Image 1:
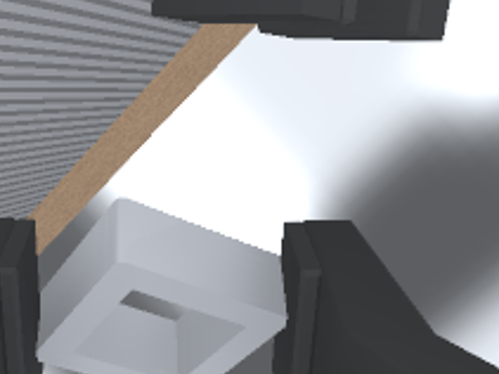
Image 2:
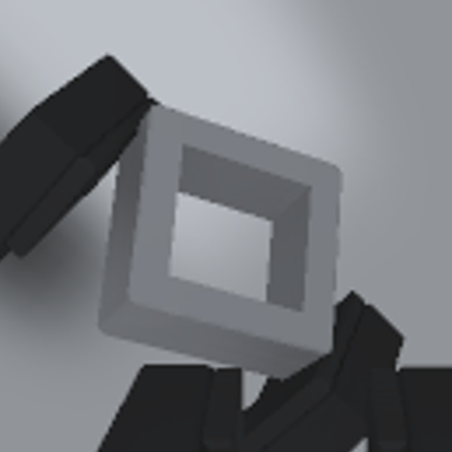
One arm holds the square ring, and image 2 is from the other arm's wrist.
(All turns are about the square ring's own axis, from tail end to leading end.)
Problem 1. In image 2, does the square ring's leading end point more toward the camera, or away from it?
Toward
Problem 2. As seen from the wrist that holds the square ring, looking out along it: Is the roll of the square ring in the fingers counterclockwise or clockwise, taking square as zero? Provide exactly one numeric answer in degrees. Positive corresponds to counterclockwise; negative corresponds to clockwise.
-30.2
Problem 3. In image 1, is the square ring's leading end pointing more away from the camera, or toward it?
Away
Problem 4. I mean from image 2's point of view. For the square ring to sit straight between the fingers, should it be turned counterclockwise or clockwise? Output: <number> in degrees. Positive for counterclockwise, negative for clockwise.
-30.2
